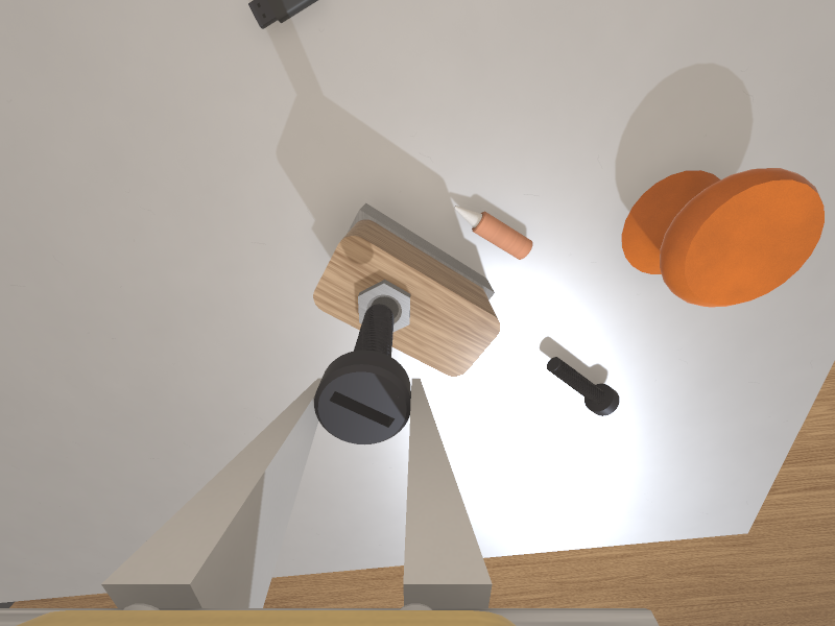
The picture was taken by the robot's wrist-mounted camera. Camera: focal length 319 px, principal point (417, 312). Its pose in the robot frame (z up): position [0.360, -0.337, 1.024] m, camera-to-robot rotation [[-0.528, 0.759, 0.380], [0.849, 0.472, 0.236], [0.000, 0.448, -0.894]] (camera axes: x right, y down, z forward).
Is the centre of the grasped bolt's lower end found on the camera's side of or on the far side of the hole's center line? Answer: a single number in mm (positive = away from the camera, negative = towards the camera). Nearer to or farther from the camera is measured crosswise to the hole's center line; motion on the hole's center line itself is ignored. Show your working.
Tip at (379, 317), hole at (384, 310)
Gap along the axis ≈ 21.4 mm
Pushed straight in, it lands at (383, 300)
Its miss has a component of 9.6 px towards the camera
Scale that way ≈ 1.5 px/mm
Offset = 9.6 / 1.5 = 6.4 mm
So: -6.4

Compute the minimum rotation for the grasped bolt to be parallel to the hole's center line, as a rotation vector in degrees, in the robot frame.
[-1, 6, 0]

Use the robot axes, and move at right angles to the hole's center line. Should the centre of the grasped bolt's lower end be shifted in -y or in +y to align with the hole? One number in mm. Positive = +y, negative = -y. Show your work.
Move right ≈ 1.9 mm, along [-0.31, 0.95, 0.00]
Move away from the camera ≈ 6.4 mm, along [0.95, 0.31, 0.00]
y: 1.9 × 0.95 + 6.4 × 0.31 = 3.8 mm
So: +3.8

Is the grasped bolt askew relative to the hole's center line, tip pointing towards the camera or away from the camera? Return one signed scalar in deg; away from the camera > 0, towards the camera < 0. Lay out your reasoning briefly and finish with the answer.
If it were straight, the grasped bolt would be seen about 28° from end-on
It's seen about 22° from end-on
Its tail end leans 28 - 22 = 6° towards the camera, so its tip points away from the camera
So: +6
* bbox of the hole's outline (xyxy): [370, 298, 398, 323]
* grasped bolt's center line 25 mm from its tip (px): (375, 337)
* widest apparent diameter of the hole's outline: 28 px
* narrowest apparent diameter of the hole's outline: 25 px
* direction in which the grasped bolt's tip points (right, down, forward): [-0.04, -0.36, 0.93]
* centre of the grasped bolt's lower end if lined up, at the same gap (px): (380, 328)
